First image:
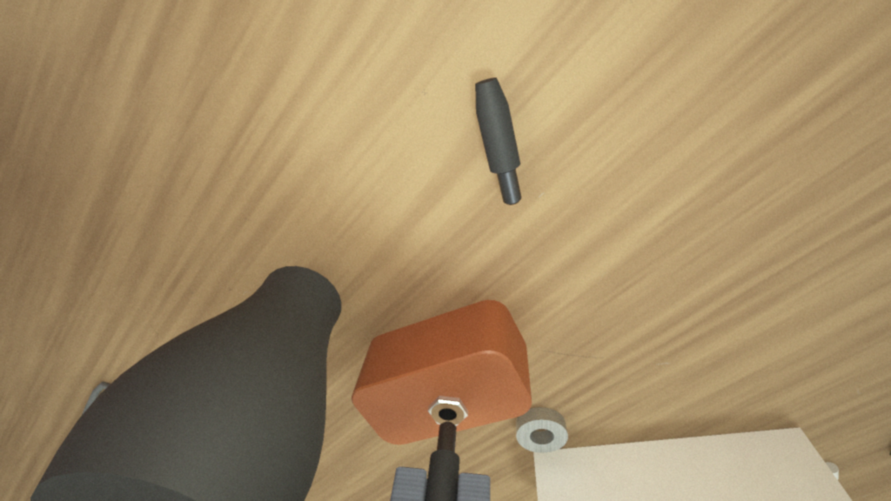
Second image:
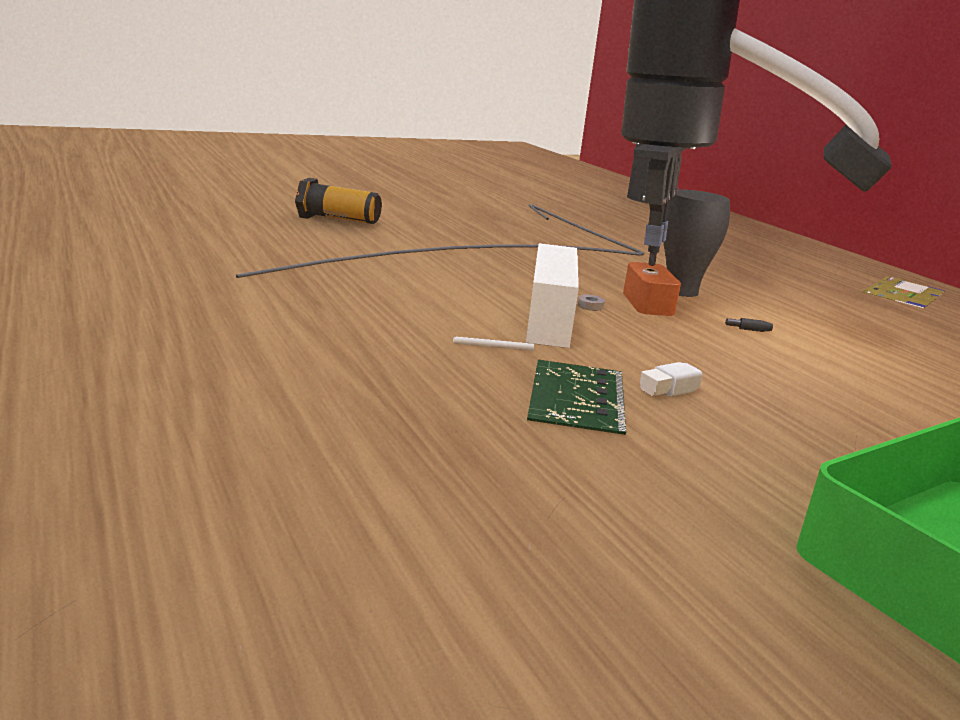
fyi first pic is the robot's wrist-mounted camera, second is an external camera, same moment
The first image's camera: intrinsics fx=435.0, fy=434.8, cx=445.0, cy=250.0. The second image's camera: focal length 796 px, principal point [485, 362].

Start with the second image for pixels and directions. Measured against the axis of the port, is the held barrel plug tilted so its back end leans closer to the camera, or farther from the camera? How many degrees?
0 degrees
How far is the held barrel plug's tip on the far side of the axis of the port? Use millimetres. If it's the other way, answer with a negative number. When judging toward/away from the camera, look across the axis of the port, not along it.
-0.6
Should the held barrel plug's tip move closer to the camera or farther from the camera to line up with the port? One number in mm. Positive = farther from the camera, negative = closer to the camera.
0.6
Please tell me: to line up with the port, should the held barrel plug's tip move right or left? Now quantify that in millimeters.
left, 0.1 mm
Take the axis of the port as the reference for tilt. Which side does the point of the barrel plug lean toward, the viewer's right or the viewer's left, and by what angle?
The viewer's right, 3°
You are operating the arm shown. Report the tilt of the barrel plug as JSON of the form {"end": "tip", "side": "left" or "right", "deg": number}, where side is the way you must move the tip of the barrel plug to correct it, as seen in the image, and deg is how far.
{"end": "tip", "side": "left", "deg": 3}
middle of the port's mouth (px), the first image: [447, 414]
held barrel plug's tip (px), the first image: [448, 425]
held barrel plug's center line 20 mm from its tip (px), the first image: [442, 488]
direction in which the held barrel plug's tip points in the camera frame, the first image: [0.09, -0.55, 0.83]
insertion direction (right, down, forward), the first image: [0.09, -0.50, 0.86]
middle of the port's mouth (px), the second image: [650, 270]
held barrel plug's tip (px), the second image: [651, 265]
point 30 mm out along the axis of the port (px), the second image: [657, 232]
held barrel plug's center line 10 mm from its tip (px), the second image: [653, 252]
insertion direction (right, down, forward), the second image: [-0.10, 0.92, 0.39]
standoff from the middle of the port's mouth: 4.2 mm
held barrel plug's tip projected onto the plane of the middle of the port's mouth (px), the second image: [650, 270]
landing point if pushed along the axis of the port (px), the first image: [449, 414]
